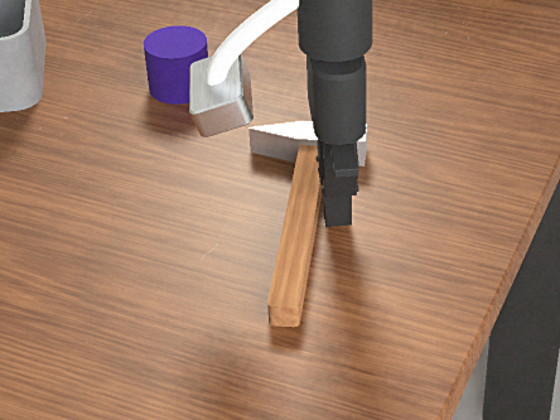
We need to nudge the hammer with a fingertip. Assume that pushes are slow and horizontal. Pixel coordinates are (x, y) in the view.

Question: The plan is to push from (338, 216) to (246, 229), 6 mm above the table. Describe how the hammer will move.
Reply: It slides, and turns clockwise by about 30° (seen from above).

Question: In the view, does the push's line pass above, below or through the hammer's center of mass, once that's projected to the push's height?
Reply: Below it

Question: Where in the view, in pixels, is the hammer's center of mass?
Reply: (316, 152)

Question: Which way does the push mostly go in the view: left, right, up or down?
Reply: left
